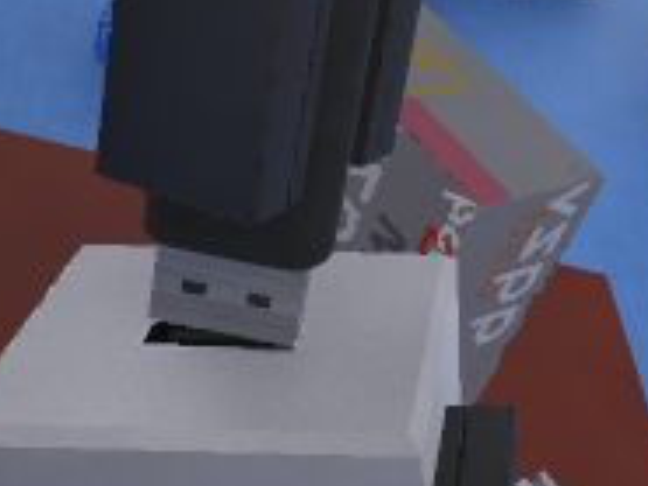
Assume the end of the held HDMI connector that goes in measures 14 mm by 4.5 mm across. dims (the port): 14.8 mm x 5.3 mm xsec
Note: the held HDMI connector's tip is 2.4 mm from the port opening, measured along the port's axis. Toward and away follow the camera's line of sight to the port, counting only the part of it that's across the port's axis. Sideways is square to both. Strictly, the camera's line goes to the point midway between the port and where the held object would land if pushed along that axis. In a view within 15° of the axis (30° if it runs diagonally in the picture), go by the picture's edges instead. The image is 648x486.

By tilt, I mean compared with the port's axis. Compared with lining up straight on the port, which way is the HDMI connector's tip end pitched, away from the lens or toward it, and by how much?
Toward the lens, 8°
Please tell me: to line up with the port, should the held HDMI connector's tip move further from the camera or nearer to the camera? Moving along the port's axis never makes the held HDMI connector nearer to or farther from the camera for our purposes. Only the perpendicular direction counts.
further
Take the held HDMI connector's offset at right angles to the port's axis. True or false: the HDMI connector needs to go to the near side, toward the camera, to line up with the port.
False
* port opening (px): [224, 329]
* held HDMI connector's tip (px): [227, 323]
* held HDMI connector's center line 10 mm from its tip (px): [241, 231]
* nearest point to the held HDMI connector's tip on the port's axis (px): [221, 310]
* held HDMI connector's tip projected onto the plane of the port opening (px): [230, 343]
